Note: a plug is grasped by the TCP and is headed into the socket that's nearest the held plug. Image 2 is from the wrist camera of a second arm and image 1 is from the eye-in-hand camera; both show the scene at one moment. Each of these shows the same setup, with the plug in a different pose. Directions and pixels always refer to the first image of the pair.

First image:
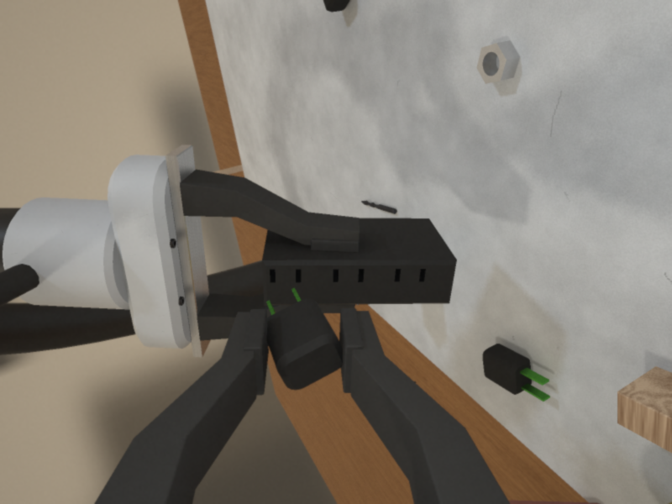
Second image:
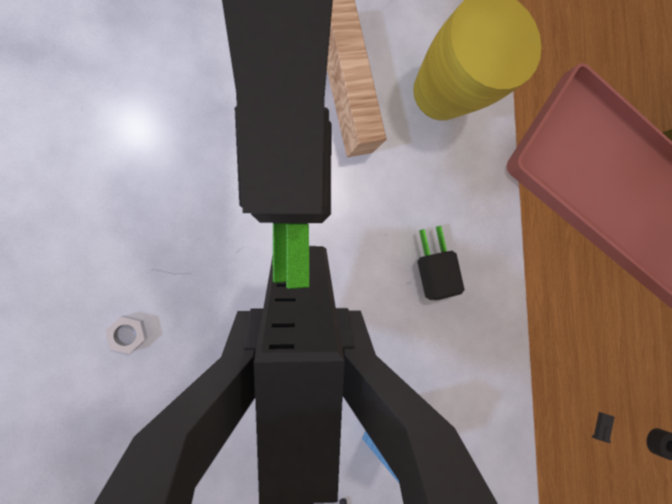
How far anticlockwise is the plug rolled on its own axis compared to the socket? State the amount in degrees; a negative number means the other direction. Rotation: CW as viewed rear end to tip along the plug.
21
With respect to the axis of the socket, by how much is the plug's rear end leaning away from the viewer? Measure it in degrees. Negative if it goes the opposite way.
-2
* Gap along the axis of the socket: 17.5 mm

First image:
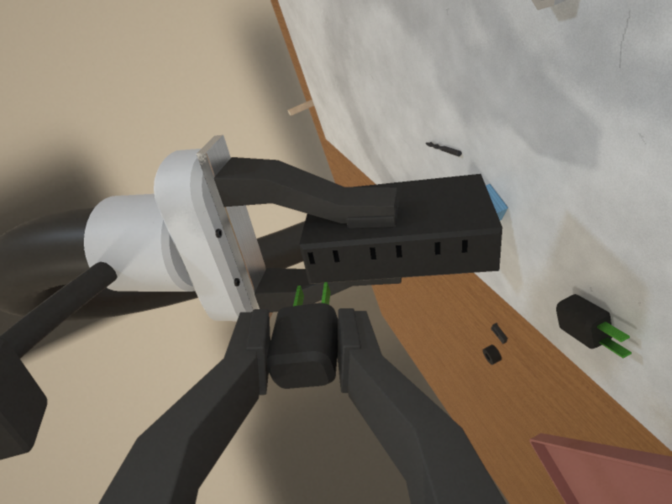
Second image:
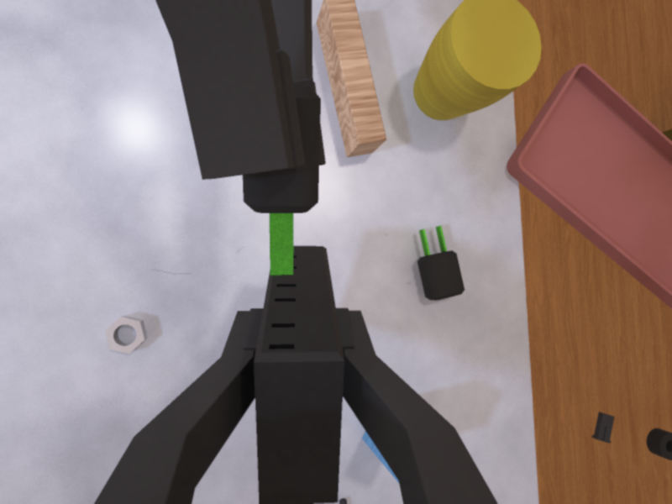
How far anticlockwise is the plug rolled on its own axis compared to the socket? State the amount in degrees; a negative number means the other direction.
4
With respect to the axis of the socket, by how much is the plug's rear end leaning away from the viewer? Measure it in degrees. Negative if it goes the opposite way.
0
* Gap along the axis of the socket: 23.9 mm

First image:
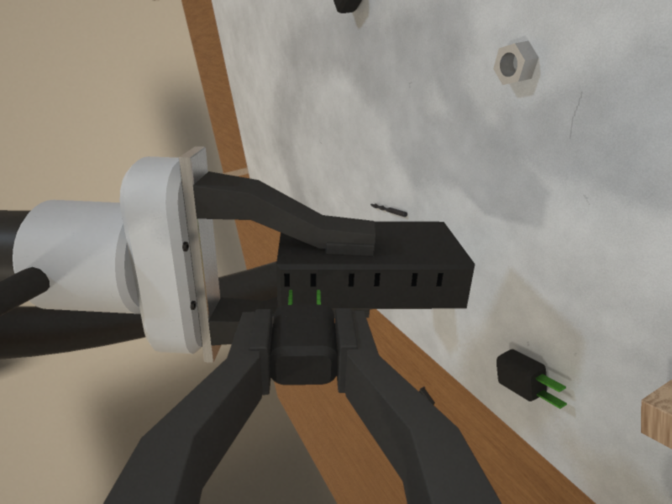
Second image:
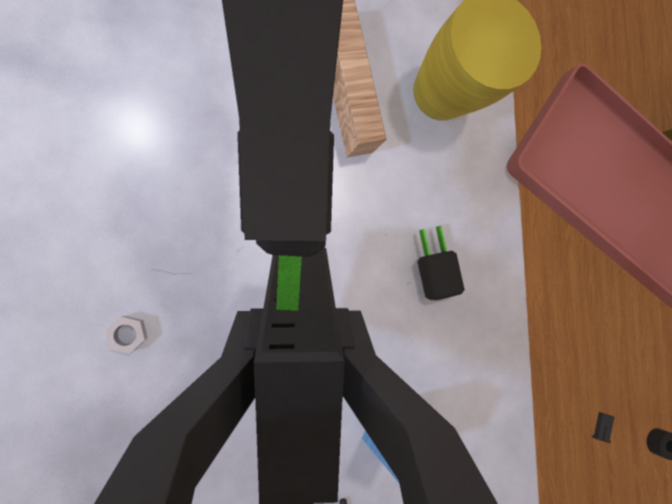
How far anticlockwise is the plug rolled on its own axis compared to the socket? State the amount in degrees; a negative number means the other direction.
0
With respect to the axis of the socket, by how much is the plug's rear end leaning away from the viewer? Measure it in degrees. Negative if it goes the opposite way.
3
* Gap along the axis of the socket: 11.1 mm

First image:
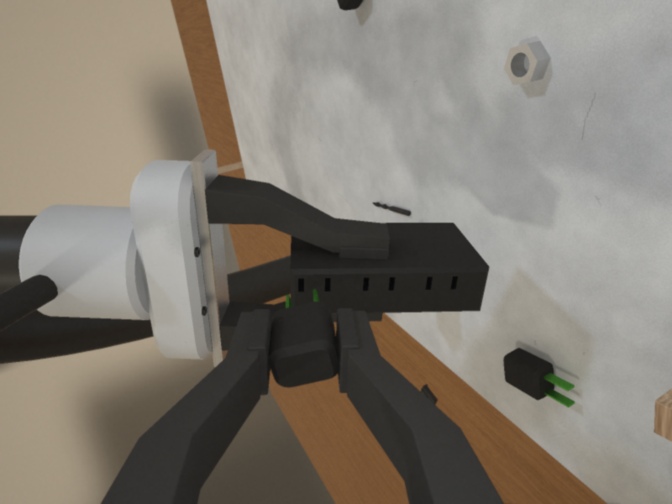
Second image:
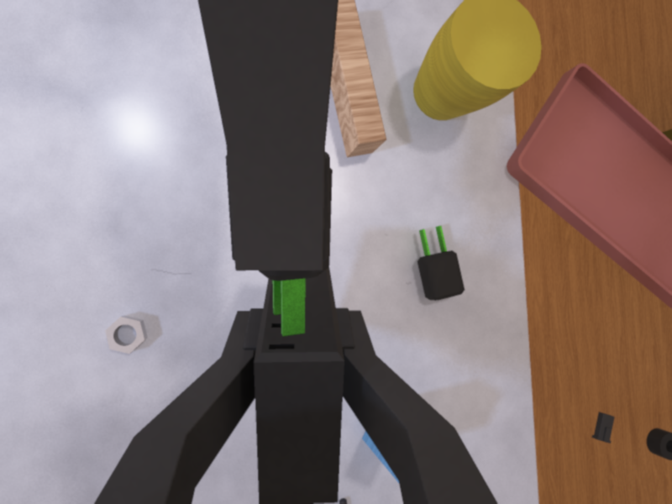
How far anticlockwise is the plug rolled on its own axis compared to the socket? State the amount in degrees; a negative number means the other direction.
14
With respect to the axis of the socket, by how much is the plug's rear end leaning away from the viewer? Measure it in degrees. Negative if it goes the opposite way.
0
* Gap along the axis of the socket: 7.5 mm
